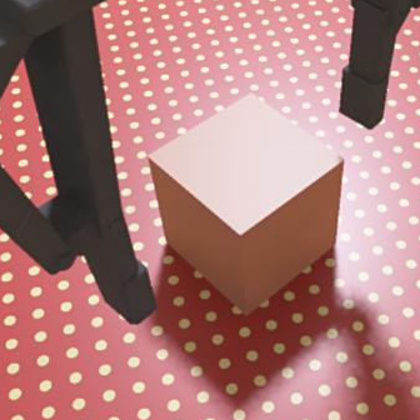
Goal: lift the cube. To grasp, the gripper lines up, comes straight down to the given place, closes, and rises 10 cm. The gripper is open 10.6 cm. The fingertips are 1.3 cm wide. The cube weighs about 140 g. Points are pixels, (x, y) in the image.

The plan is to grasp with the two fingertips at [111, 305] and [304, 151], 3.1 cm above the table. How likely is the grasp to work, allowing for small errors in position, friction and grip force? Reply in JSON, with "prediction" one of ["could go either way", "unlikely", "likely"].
{"prediction": "likely"}
